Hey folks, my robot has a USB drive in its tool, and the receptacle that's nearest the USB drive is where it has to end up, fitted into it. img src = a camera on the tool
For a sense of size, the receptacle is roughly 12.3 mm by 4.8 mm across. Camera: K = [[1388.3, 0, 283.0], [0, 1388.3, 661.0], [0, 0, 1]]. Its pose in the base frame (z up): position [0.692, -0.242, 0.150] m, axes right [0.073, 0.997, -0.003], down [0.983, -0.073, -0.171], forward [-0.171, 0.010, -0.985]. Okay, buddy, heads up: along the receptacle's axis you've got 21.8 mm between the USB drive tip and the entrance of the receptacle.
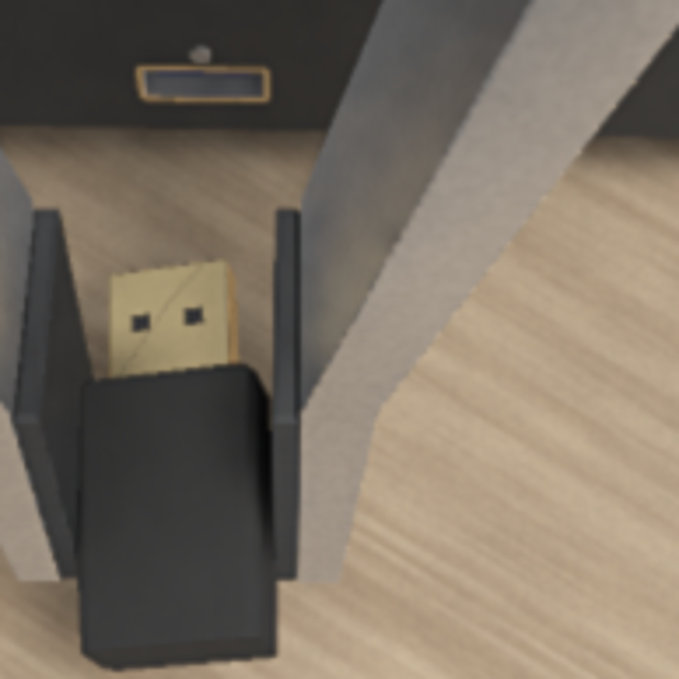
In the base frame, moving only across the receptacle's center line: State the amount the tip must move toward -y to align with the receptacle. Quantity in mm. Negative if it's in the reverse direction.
-2.3
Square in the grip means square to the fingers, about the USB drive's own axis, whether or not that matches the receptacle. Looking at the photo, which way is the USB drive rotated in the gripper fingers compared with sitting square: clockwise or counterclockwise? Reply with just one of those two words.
counterclockwise
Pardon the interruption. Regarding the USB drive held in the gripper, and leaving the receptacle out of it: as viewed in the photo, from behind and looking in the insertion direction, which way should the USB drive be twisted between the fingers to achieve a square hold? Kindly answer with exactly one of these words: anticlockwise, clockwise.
clockwise
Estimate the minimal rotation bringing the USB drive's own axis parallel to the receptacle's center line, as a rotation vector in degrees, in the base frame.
[0, 3, -3]
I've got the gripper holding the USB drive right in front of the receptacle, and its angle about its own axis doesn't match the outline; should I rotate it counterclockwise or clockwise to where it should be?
Rotate it 11° clockwise.
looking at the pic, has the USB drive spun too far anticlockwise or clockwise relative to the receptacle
anticlockwise
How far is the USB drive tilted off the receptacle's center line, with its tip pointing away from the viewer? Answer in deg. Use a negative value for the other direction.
+4
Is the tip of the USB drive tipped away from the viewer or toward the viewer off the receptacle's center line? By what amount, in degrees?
4° away
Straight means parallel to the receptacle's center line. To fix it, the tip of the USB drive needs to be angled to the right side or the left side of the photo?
It needs to be angled to the right side.
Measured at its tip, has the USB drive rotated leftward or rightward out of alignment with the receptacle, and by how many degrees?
Leftward, 3°
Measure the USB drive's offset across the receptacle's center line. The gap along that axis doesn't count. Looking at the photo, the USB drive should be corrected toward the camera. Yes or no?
No
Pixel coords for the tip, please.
(172, 276)
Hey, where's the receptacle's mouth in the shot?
(203, 84)
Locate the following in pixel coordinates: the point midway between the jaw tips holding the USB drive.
(182, 484)
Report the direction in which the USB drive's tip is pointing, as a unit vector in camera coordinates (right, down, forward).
[-0.04, -0.97, 0.23]
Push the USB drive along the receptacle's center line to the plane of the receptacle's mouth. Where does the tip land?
(180, 75)
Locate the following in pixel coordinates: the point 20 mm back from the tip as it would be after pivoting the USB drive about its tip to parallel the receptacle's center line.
(165, 471)
